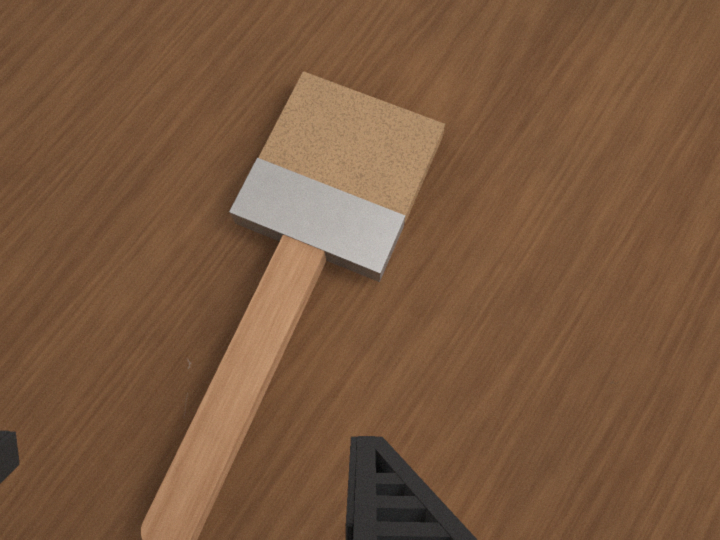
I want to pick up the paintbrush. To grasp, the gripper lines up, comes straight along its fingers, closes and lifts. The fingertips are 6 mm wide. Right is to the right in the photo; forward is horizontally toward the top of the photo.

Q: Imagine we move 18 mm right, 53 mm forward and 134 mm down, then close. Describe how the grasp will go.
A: A finger hits the paintbrush on the way in.

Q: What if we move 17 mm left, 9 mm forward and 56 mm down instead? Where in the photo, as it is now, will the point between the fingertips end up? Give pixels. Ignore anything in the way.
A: (179, 421)

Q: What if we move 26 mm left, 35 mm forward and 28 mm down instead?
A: (112, 293)

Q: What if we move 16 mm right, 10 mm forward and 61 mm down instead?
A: (308, 416)

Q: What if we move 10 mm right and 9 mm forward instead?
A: (242, 396)

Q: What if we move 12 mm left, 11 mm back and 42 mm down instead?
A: (176, 503)

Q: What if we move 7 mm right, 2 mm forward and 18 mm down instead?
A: (242, 441)

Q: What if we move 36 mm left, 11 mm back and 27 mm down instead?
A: (39, 509)
